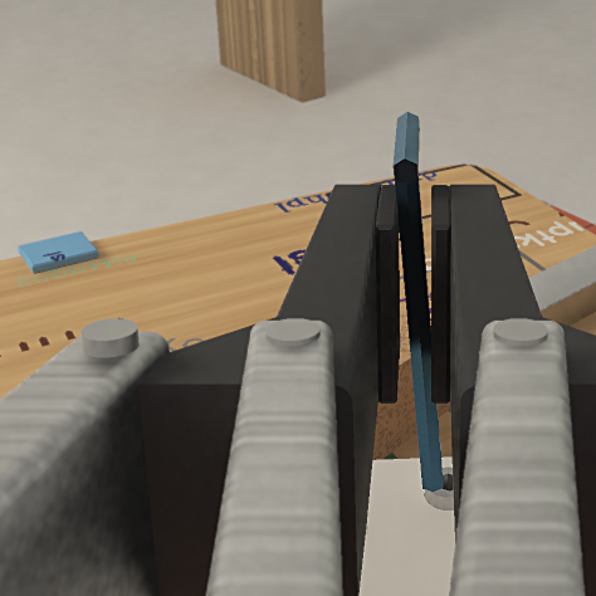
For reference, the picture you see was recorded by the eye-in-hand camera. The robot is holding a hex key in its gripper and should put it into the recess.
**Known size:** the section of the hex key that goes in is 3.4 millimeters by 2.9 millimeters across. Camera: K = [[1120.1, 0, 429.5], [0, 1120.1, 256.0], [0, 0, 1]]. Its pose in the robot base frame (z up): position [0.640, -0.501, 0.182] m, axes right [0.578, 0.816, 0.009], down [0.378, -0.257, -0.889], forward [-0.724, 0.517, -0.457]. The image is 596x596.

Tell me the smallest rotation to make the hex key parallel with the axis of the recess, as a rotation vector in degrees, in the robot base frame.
[-3, 4, 0]

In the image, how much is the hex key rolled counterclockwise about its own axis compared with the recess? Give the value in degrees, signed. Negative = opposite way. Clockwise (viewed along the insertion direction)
-4

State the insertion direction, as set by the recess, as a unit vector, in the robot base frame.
[0.00, 0.00, -1.00]

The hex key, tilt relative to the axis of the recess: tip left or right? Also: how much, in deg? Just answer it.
Right, 5°

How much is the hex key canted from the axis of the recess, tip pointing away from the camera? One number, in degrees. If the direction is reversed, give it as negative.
-2

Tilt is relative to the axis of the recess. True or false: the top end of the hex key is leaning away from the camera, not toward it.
True

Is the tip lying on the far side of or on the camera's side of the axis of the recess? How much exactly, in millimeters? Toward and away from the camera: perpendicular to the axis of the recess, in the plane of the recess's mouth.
Camera's side, 2.6 mm

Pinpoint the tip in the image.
(433, 485)

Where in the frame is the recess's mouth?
(448, 482)

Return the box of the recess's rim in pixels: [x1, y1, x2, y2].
[436, 473, 461, 490]

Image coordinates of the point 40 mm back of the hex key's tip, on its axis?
(410, 225)

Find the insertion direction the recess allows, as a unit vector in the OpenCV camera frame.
[-0.01, 0.89, 0.46]

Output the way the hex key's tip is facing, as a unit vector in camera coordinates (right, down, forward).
[0.07, 0.90, 0.42]

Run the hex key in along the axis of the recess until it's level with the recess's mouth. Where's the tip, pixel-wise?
(433, 493)

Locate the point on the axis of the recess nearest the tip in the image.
(448, 474)

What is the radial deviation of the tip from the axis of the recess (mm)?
3.4 mm
